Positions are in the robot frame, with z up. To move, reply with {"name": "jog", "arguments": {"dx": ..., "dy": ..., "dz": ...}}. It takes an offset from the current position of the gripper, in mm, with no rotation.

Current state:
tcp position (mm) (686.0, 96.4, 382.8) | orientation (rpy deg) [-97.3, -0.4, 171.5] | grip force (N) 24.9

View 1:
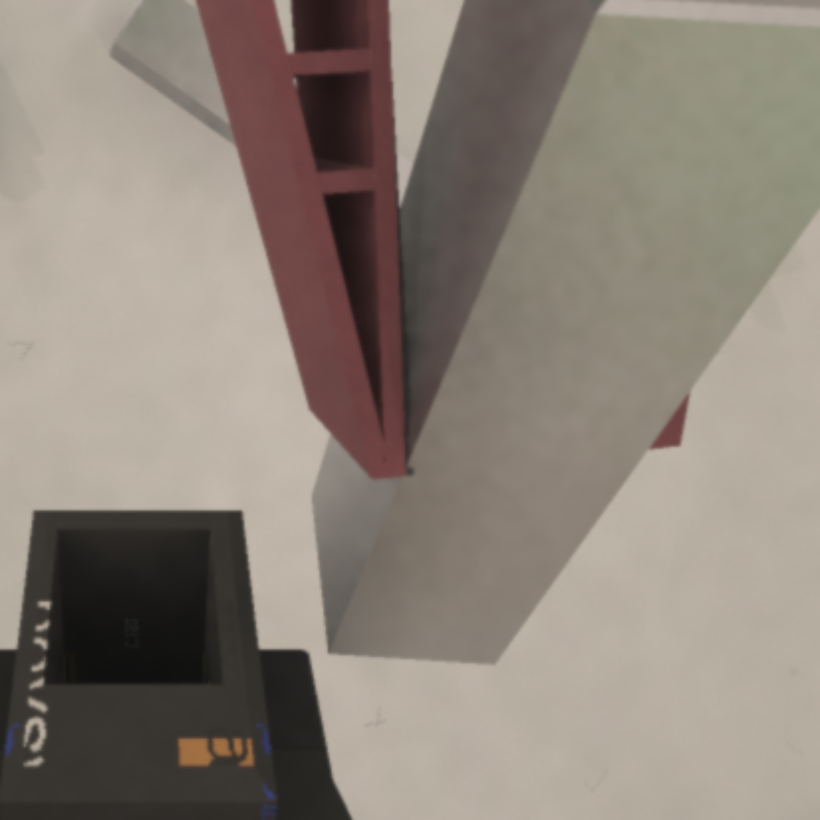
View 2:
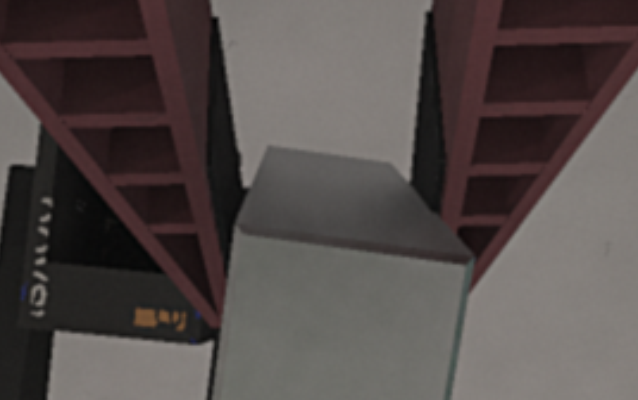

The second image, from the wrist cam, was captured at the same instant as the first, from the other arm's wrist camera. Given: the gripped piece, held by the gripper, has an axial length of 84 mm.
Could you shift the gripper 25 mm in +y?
{"name": "jog", "arguments": {"dx": 0.0, "dy": 25.0, "dz": 0.0}}
